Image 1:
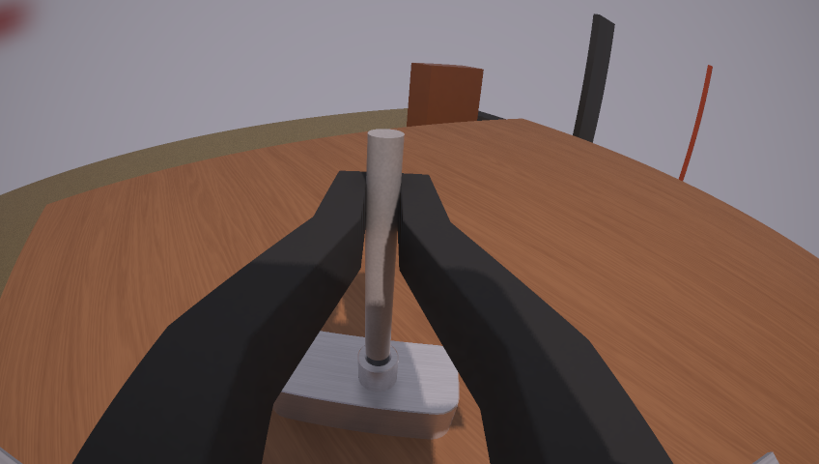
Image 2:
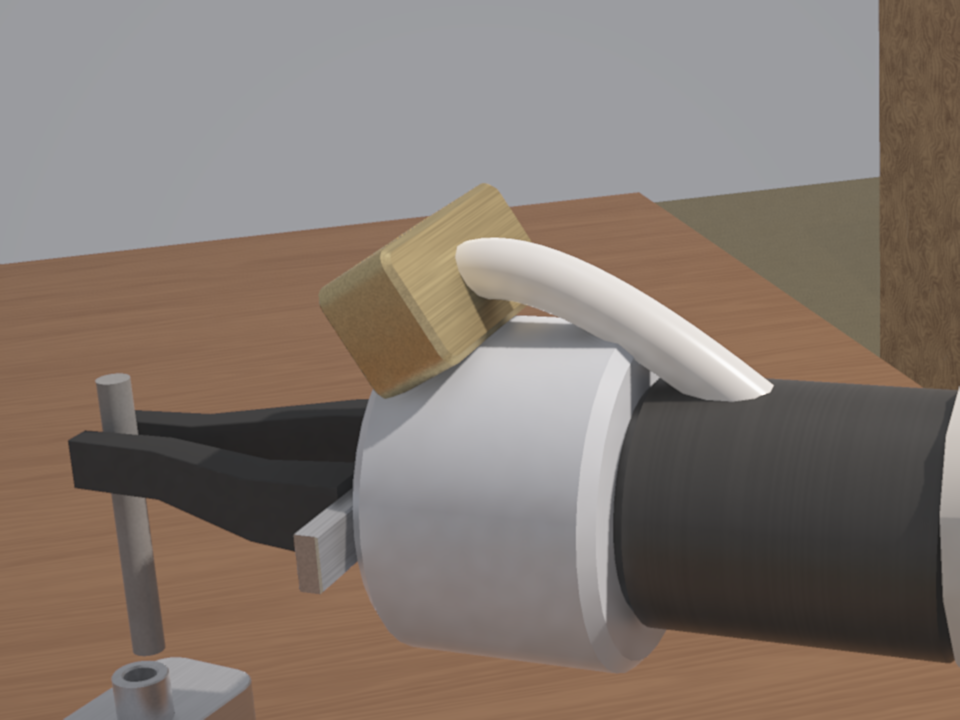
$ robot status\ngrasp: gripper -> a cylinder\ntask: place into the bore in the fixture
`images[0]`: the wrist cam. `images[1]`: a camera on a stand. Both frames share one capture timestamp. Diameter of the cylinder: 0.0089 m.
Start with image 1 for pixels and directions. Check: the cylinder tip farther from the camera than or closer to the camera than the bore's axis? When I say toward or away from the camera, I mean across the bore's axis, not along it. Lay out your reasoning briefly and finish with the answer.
Image 1: lower end at [377, 351], bore at [378, 356]
Image 2: lower end at [149, 648], bore at [140, 673]
Let g be the gap along the axis, d the offset away from image 1's camera, and s the offset to the right in image 1
s ≈ -0.2 mm
In image 1 it looks 1.8 mm out along the axis: 0.63 g + 0.77 d = 1.8
In image 2 it looks 6.1 mm out along the axis: 0.9 g + 0.26 d + 0.35 s = 6.1
Solving: g = 8.1 mm, d = -4.3 mm
Final answer: closer

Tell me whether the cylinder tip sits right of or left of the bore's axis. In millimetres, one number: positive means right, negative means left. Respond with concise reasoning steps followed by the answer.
Lower end at [377, 351], bore at [378, 356]
Gap along the axis ≈ 8.0 mm
Pushed straight in, it lands at [377, 364]
Its miss has a component of 0.4 px left
Scale that way ≈ 2.63 px/mm
Offset = 0.4 / 2.63 = 0.2 mm
Final answer: -0.2
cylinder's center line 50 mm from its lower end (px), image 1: [381, 231]
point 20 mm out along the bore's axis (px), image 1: [379, 319]
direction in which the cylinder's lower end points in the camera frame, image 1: [-0.07, 0.86, 0.50]
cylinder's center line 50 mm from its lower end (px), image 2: [126, 477]
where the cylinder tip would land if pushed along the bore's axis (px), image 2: [152, 675]

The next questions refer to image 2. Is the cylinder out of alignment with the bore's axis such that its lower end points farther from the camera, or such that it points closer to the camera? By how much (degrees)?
0°

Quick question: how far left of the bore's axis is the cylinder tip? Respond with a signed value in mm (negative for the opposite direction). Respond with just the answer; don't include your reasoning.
-3.3
